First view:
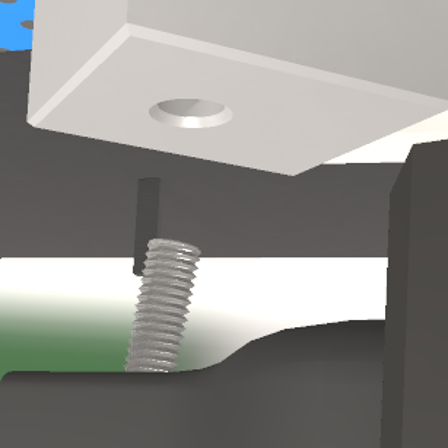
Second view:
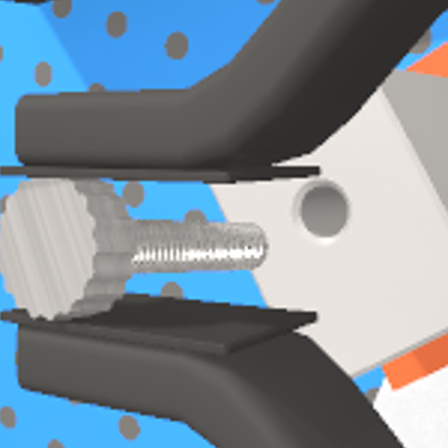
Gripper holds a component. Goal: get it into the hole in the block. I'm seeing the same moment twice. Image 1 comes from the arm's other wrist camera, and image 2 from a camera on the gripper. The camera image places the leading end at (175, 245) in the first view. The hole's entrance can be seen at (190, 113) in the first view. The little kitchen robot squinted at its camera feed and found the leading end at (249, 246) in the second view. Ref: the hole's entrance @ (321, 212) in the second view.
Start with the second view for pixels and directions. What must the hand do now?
Swing the component's back end 6 degrees toward the bottom of the picture and 5 degrees to the near side, pivoting on its leading end. Move the component 2.2 mm toward the top of the picture and 3.4 mm to the near side. Then slide it straight in.
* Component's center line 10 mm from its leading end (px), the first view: (153, 353)
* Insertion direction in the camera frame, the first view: [0.06, -1.00, 0.08]
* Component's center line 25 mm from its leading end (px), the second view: (70, 245)
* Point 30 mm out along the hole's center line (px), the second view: (166, 235)
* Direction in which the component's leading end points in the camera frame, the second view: [0.69, 0.09, 0.72]
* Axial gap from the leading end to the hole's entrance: 10.8 mm
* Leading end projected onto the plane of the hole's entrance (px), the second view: (297, 237)
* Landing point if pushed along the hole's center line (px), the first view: (181, 128)
